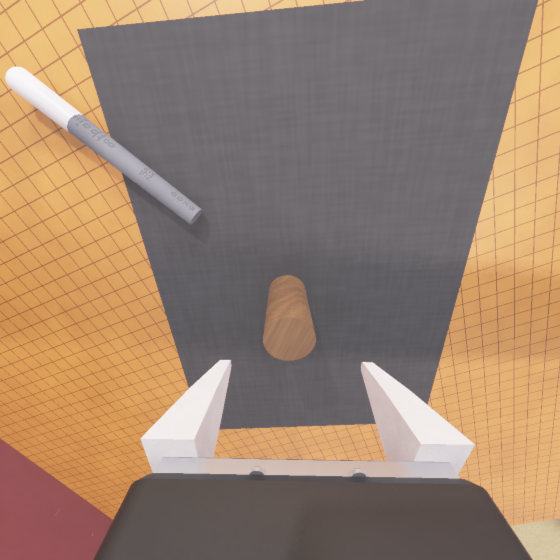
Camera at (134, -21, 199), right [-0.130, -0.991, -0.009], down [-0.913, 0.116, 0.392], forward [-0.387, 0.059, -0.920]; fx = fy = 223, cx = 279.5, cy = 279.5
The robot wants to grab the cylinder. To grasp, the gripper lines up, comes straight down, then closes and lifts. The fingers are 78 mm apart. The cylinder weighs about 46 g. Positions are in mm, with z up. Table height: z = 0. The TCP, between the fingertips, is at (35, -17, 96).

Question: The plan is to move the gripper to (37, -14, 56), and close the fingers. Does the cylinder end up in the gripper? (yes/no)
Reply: yes

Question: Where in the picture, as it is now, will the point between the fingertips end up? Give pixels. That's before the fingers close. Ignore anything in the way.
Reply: (289, 324)

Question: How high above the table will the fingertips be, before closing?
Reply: 56 mm

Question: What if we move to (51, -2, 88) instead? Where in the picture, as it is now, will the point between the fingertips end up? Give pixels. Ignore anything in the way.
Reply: (268, 337)

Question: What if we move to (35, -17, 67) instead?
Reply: (293, 334)

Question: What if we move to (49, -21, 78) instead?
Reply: (297, 326)

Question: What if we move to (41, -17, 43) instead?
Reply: (291, 310)

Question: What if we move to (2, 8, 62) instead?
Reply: (266, 367)

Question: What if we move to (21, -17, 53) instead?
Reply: (294, 337)

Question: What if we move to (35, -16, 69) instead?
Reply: (292, 336)
